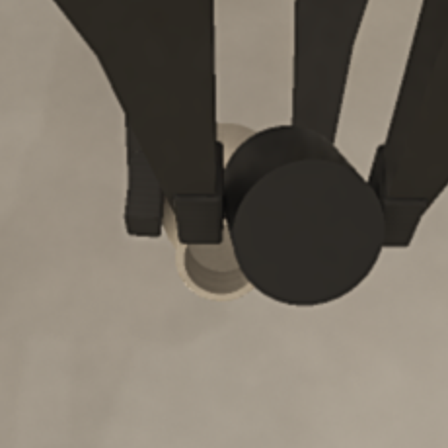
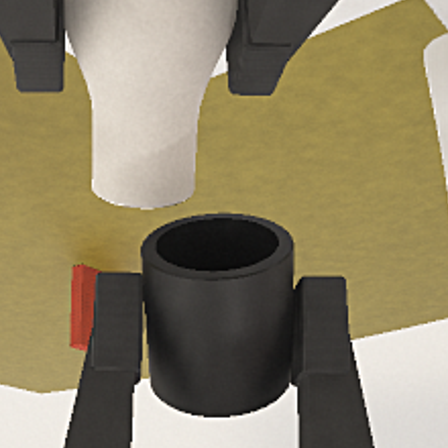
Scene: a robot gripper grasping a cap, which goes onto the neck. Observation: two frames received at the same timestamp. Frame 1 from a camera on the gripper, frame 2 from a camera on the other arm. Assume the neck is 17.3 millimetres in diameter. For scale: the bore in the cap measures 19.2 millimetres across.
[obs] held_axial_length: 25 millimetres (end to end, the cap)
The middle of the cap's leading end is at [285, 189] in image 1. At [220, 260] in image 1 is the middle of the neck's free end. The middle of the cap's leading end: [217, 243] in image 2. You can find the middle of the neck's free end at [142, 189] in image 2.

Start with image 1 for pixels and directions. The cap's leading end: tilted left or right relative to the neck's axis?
left

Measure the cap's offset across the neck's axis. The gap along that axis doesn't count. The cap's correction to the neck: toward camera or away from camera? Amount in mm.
Away from camera, 14.2 mm.

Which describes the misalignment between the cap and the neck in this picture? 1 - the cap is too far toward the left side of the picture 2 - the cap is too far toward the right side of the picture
2

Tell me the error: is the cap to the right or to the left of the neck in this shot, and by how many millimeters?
To the right, 12.6 millimeters
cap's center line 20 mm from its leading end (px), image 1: [304, 225]
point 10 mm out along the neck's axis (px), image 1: [219, 280]
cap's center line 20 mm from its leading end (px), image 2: [220, 351]
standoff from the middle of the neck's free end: 2.7 mm
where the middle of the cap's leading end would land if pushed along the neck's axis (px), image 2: [218, 226]
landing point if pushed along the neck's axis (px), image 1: [284, 185]
